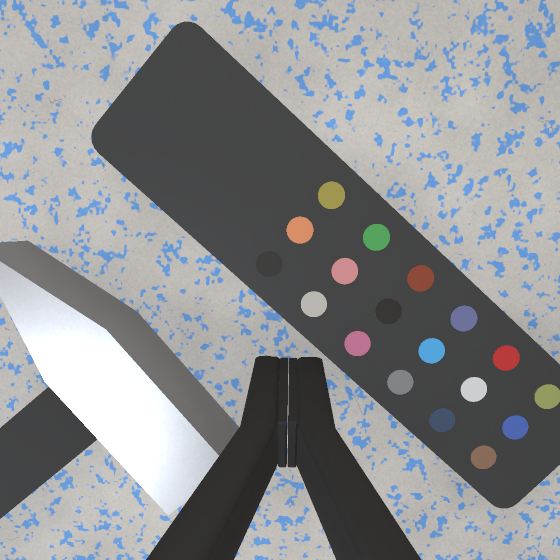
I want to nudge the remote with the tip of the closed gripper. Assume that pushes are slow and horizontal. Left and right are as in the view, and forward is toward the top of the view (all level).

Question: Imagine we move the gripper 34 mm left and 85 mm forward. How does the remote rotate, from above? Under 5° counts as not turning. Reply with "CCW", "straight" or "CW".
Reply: CW

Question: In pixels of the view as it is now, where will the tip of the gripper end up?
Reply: (166, 80)

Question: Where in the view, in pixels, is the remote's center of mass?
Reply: (351, 277)

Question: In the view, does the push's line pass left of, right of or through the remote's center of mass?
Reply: Left of it
